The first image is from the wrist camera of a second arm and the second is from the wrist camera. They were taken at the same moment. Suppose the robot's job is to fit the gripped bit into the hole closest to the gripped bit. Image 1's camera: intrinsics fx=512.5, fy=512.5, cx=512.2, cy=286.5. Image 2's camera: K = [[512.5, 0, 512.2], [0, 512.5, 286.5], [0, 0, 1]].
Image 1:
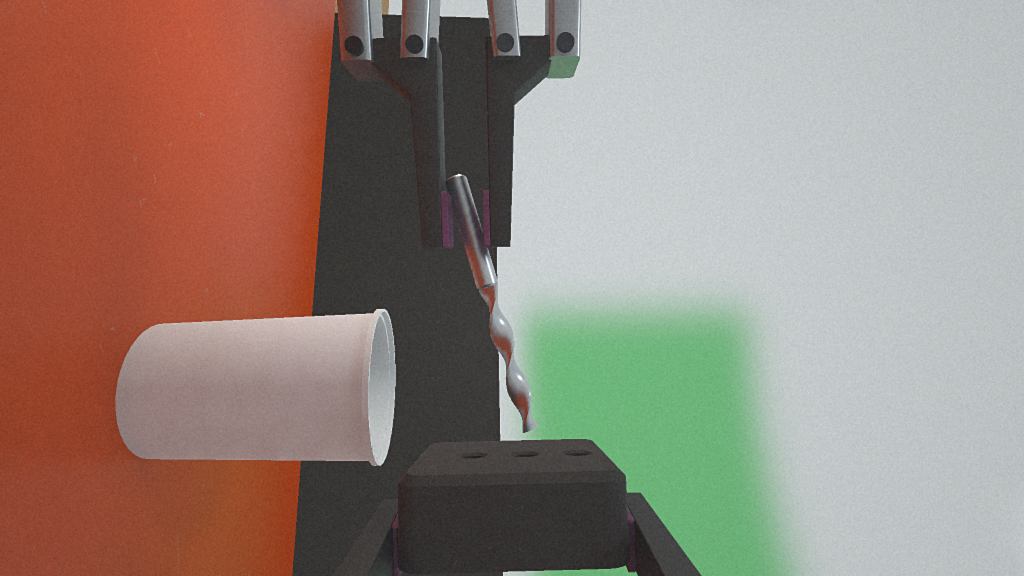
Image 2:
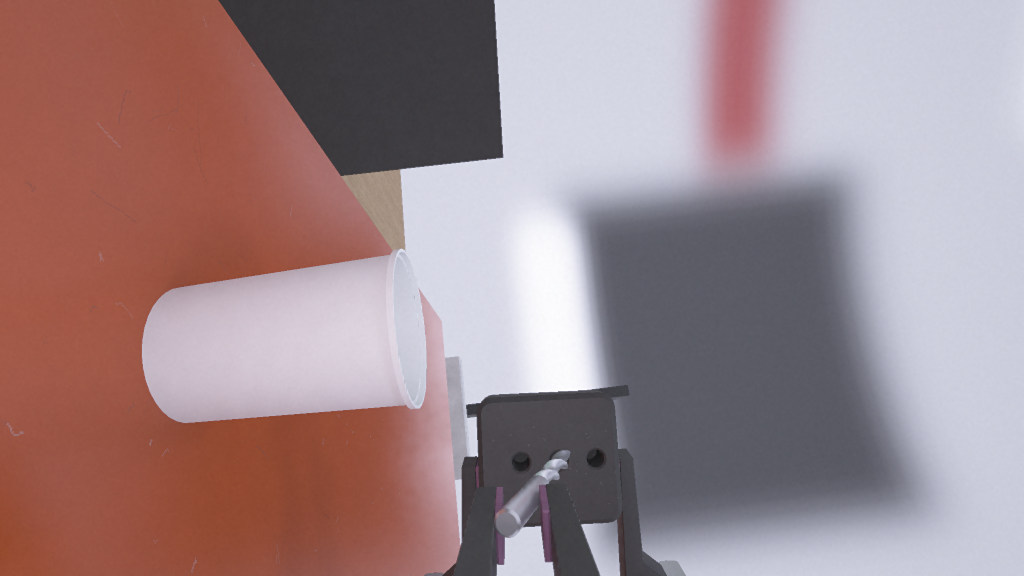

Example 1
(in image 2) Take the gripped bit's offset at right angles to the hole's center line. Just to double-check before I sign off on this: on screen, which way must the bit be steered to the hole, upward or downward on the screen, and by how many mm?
Downward, 2.2 mm
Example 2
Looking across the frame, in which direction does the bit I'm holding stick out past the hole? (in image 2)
To the right.
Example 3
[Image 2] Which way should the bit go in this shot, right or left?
It should go left.
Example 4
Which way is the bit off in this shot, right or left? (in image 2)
It's off to the right.
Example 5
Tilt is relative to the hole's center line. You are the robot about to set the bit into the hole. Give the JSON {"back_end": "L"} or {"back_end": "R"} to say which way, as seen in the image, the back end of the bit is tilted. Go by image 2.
{"back_end": "L"}
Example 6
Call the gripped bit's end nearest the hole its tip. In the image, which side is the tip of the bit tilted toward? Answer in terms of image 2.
Right
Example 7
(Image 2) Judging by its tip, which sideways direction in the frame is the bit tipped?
Right
